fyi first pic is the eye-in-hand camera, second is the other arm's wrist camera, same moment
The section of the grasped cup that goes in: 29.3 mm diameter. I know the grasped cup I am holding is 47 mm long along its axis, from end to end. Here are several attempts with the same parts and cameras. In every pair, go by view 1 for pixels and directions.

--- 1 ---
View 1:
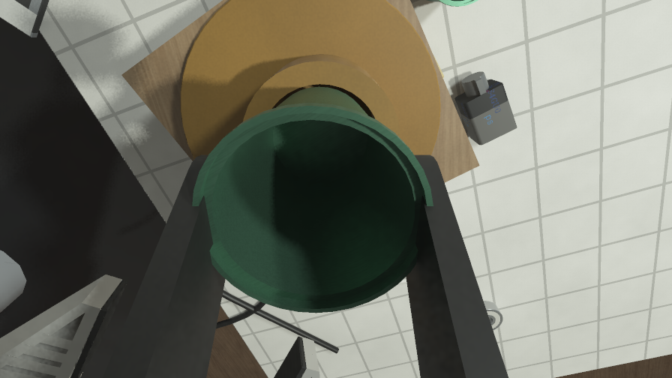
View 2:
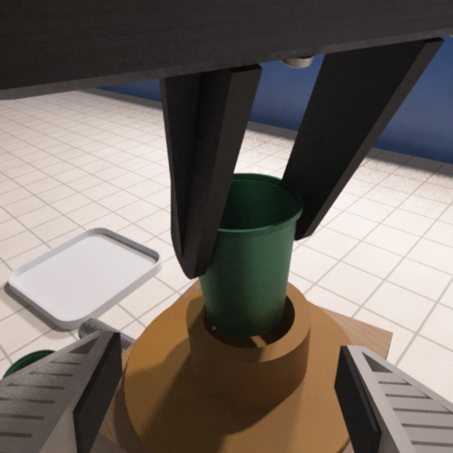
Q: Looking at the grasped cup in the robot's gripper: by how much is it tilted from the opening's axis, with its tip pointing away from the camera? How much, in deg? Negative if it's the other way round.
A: 0
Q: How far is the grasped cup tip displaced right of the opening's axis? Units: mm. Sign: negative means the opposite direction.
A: -0.4
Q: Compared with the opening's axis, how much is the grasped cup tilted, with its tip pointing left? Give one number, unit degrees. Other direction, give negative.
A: 0
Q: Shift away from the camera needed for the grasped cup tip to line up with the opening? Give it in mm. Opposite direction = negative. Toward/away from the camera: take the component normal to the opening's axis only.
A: 2.1

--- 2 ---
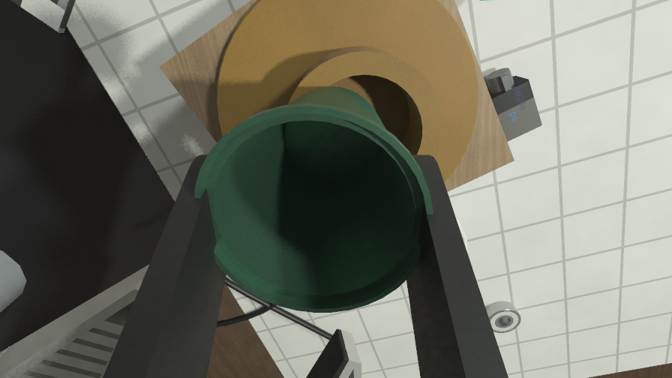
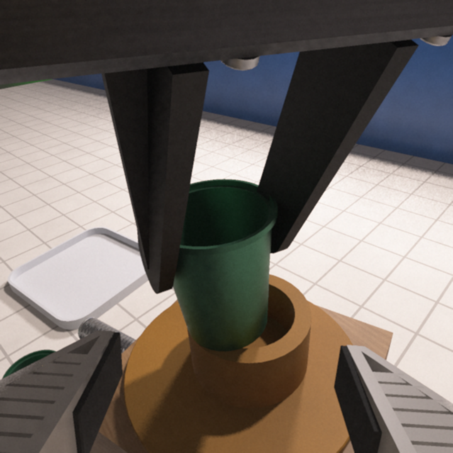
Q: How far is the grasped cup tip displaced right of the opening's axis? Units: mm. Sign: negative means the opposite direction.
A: -8.9
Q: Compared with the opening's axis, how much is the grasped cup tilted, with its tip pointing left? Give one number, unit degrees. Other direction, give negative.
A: -3
